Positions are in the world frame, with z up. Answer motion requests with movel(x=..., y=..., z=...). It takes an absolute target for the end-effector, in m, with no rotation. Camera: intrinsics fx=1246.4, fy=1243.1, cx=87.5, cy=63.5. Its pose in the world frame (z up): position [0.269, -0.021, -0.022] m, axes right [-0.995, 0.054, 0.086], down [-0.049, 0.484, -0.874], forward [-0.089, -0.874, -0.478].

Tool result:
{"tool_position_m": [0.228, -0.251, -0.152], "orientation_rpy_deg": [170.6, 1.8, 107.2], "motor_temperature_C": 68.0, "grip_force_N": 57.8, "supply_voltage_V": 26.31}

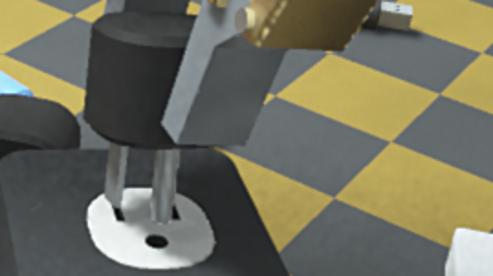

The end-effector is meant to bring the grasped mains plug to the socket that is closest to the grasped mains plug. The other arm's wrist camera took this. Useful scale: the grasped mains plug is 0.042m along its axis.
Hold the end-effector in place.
movel(x=0.228, y=-0.251, z=-0.152)
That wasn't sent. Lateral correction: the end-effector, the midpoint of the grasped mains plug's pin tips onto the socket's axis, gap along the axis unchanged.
movel(x=0.227, y=-0.251, z=-0.152)
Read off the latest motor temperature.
68.0 C
